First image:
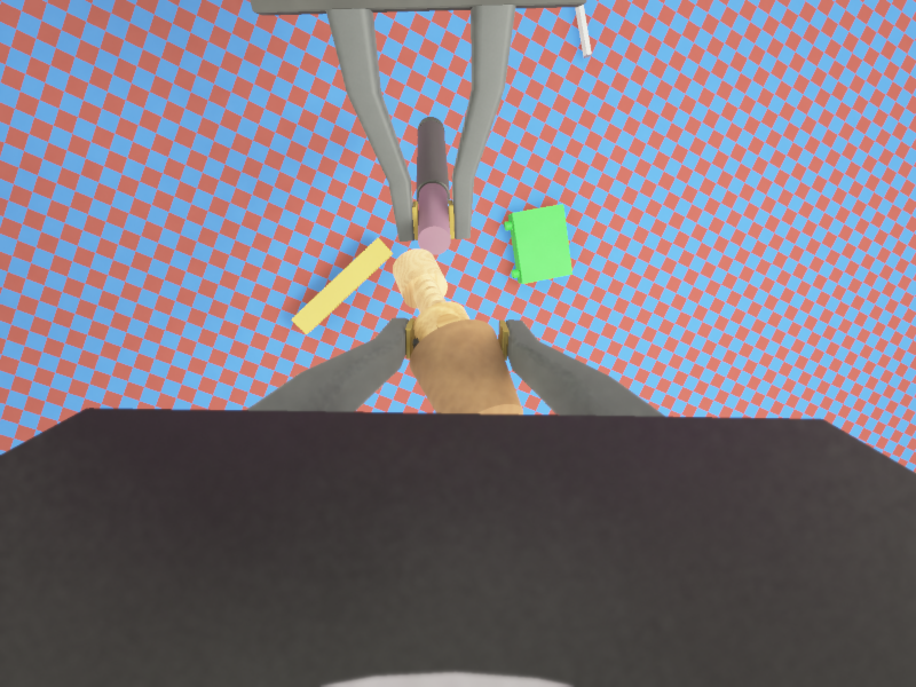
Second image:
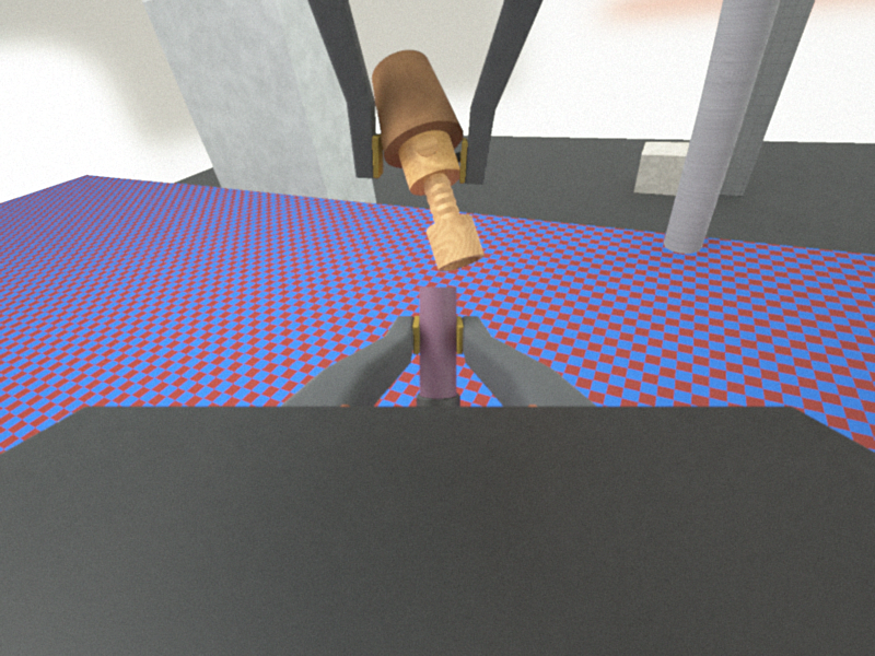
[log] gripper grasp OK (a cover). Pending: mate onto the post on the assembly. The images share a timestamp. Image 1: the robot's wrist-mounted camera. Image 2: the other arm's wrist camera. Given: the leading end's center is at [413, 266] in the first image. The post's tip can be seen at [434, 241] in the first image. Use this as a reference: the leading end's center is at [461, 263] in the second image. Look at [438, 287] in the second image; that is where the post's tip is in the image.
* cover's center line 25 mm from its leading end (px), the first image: [432, 306]
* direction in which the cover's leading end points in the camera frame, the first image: [-0.35, -0.73, 0.59]
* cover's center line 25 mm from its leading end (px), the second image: [442, 203]
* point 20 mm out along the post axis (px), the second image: [438, 234]
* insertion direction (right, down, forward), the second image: [0.00, 1.00, 0.06]
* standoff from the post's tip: 0.0095 m
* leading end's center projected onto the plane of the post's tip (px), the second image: [461, 288]
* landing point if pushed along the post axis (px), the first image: [414, 253]
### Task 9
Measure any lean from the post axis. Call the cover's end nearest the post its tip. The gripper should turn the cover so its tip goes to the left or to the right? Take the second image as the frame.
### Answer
So the tip goes to the left.
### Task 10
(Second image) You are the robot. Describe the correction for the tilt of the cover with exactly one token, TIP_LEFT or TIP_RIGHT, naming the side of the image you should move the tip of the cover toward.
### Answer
TIP_LEFT
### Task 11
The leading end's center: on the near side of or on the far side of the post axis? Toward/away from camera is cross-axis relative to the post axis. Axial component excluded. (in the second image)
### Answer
far side
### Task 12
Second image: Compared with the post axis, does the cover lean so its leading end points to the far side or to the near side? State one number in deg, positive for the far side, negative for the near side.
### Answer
-6
